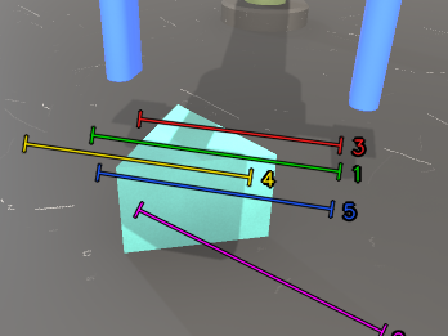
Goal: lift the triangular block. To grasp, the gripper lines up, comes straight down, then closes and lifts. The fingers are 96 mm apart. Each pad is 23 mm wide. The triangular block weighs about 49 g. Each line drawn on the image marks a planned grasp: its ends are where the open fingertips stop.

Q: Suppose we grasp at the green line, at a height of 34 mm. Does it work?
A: Yes
